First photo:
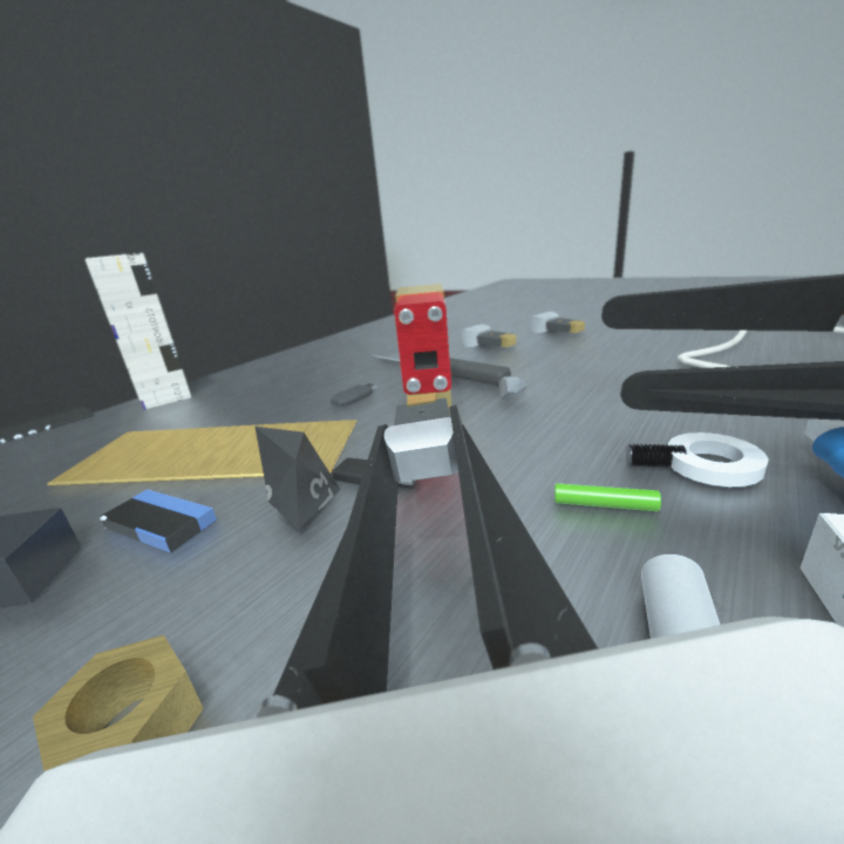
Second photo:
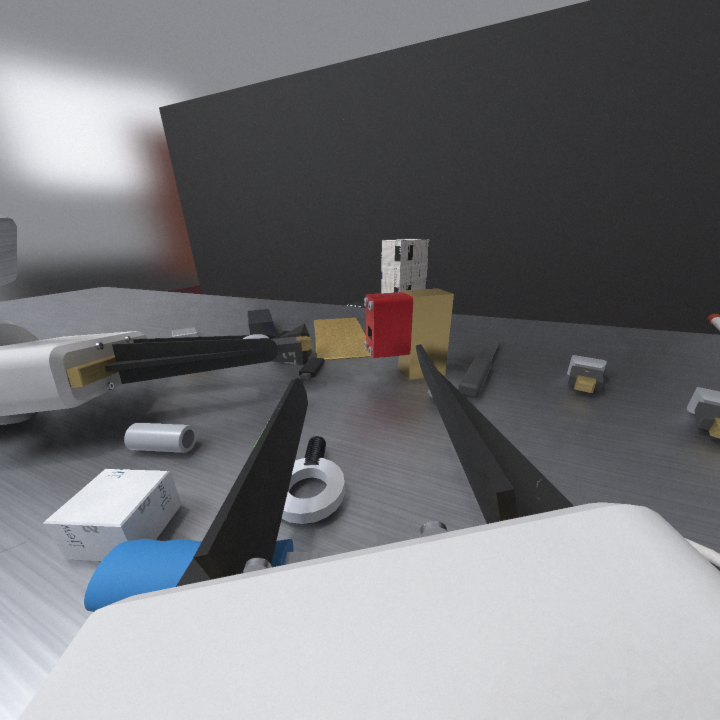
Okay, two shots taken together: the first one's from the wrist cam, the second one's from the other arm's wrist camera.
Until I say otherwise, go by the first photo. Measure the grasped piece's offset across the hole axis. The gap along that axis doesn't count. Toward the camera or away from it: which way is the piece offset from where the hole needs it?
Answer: Away
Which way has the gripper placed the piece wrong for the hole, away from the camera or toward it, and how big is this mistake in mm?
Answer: Away from the camera, 4.2 mm.
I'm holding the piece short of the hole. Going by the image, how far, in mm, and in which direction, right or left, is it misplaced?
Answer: 1.8 mm, left
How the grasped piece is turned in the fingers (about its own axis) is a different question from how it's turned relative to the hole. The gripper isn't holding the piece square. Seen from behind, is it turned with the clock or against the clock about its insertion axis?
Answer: It's turned with the clock.
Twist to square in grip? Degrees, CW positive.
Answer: -7°
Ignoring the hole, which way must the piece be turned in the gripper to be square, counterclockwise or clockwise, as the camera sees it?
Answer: It must be turned counterclockwise in the gripper.
